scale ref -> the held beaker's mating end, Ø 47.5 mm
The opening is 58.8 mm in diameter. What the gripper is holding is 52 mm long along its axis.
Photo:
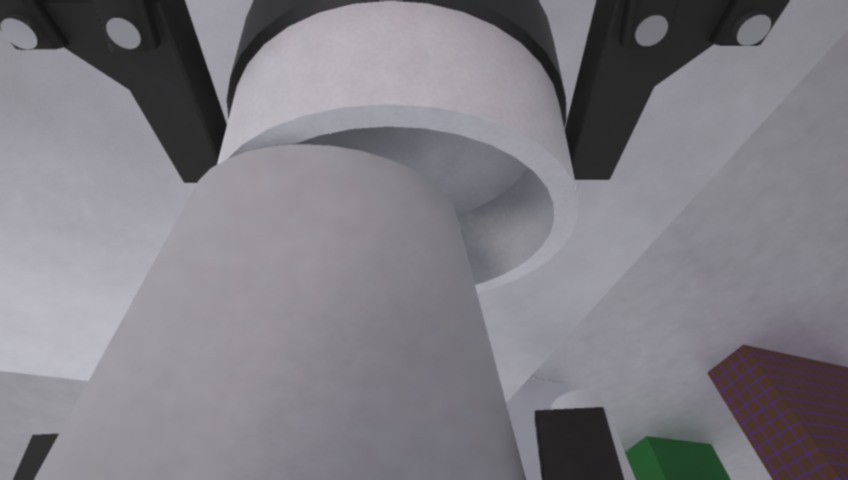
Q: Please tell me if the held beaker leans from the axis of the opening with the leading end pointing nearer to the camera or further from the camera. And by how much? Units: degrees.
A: nearer, 0.1°
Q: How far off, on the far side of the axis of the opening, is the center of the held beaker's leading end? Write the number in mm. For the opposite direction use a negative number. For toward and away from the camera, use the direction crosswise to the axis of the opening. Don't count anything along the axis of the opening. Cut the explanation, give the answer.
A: -1.5
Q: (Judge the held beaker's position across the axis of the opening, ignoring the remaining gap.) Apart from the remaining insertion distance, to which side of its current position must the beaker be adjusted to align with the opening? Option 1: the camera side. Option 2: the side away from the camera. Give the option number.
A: 2
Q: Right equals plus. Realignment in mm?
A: 12.7 mm
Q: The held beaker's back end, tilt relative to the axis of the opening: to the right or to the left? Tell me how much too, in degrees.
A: left, 0.3°
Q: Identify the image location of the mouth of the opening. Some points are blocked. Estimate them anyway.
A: [397, 233]
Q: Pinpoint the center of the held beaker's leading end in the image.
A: [329, 229]
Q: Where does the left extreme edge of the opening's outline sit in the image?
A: [239, 224]
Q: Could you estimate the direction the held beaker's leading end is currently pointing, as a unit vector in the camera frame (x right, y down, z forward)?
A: [-0.01, -0.87, 0.50]
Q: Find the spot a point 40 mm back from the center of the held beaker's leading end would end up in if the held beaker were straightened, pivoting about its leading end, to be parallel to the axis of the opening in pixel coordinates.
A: [306, 466]
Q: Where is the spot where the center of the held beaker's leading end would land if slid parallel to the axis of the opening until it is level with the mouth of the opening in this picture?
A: [330, 225]
